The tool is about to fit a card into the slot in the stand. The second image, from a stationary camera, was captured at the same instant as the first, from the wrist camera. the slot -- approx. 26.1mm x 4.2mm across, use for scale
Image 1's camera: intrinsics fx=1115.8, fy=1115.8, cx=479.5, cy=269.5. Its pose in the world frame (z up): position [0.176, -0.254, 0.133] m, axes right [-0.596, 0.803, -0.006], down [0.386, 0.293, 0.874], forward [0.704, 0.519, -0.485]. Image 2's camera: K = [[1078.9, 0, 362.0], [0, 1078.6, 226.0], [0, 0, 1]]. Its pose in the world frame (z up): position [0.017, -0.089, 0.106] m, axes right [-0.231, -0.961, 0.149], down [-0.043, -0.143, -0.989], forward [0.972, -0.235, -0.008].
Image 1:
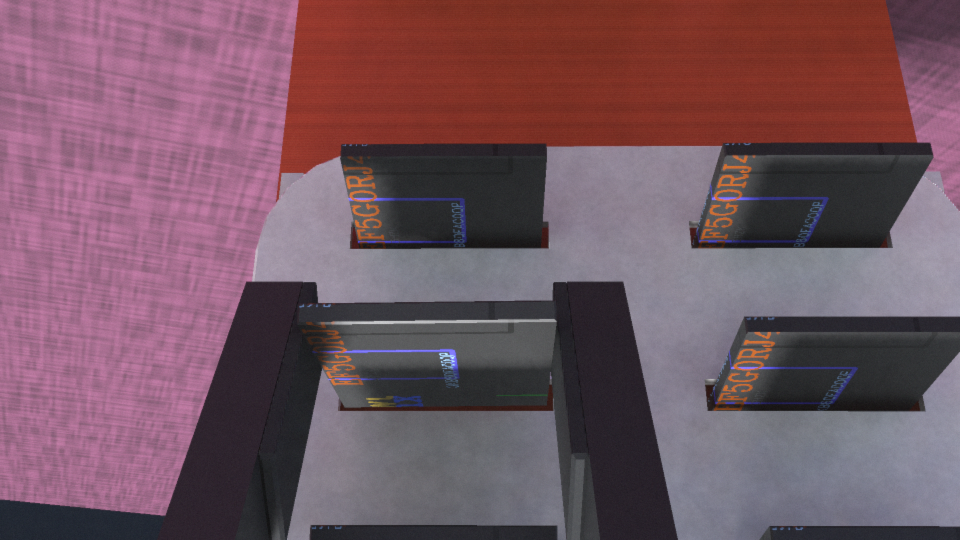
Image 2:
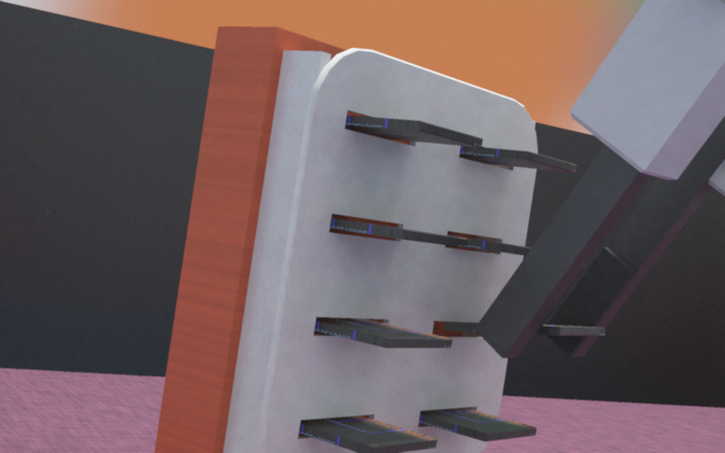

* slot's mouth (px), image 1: (446, 394)
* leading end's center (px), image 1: (445, 398)
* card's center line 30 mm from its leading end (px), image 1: (427, 318)
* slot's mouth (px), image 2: (461, 329)
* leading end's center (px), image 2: (469, 326)
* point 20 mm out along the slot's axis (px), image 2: (528, 344)
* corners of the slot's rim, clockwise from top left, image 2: (434, 320), (489, 322), (487, 338), (431, 337)
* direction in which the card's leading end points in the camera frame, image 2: [-0.79, 0.02, 0.61]
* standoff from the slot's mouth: 2.2 mm
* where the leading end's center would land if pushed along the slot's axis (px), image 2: (462, 324)
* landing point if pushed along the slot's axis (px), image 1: (446, 405)
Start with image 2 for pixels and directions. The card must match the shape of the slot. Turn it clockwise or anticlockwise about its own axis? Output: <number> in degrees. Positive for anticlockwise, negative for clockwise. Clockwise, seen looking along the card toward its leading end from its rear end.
0
